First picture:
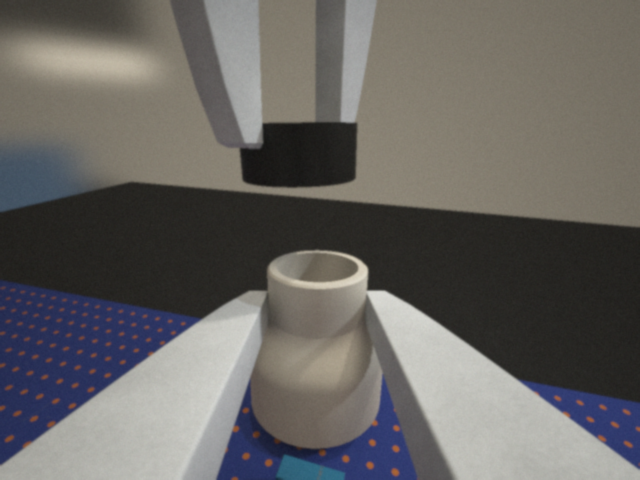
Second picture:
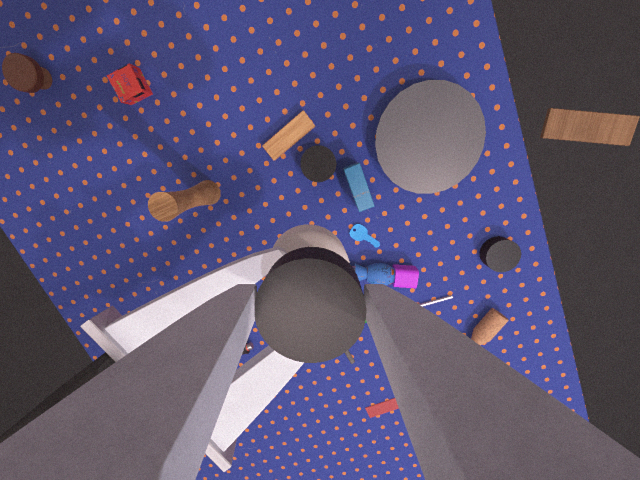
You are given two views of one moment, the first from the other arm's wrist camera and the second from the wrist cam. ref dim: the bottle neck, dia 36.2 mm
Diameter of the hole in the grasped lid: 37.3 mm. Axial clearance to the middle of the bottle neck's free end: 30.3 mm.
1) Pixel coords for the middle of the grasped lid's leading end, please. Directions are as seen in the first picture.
(299, 178)
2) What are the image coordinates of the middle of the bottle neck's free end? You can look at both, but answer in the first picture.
(317, 265)
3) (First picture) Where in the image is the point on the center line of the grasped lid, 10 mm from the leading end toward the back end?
(298, 149)
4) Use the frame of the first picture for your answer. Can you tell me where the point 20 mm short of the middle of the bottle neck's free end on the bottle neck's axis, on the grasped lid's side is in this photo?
(318, 211)
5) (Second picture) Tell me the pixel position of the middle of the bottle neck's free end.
(307, 291)
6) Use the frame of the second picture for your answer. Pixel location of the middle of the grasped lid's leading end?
(312, 293)
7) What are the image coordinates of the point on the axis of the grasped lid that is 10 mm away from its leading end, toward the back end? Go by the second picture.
(311, 303)
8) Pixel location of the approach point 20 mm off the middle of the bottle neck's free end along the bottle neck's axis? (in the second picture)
(307, 307)
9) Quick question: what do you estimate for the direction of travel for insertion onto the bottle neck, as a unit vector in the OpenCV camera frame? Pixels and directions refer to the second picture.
[-0.02, -0.22, 0.98]
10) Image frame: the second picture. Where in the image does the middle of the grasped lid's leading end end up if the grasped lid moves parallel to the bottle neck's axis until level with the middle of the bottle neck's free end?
(311, 271)
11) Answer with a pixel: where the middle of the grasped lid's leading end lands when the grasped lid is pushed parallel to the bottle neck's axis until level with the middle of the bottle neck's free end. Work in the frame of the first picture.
(299, 258)
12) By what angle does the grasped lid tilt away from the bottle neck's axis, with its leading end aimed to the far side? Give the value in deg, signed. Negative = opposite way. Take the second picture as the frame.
0
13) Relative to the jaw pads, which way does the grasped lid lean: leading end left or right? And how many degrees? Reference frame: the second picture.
3 degrees right
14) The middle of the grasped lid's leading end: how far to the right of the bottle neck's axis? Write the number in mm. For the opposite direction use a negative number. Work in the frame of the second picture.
+2.1
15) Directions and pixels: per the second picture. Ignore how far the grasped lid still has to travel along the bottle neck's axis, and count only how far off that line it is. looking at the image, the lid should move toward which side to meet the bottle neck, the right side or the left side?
the left side
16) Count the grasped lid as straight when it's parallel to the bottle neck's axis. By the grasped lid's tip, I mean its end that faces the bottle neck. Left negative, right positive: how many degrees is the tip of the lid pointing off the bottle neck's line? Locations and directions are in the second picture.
3°
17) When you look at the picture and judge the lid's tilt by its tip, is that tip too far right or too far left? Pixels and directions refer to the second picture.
The tip is too far right.
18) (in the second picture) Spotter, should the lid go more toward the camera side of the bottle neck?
No
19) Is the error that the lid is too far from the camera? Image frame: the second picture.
No
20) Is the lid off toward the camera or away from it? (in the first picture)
away
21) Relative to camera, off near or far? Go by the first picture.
Far
